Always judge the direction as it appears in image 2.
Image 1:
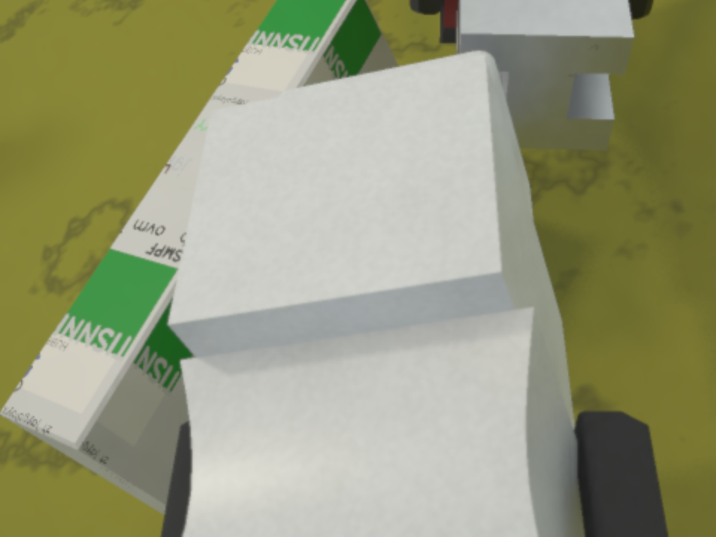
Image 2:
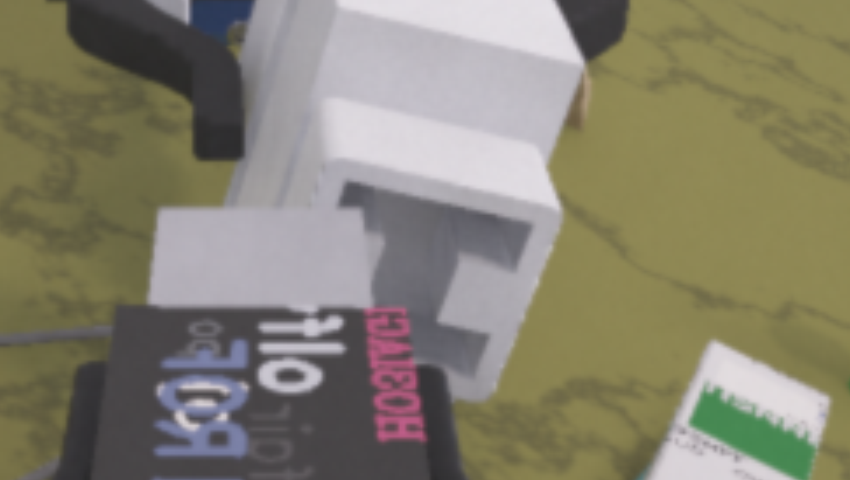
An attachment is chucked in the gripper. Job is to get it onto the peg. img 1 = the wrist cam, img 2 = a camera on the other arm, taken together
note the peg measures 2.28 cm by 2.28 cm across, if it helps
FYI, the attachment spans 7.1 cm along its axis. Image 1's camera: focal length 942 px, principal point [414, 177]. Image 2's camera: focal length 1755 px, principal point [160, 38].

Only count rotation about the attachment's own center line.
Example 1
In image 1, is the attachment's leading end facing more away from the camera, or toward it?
away
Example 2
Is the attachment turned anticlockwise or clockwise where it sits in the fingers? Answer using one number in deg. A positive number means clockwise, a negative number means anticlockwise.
15
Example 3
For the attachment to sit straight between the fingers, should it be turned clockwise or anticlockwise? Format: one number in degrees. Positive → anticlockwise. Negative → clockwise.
15
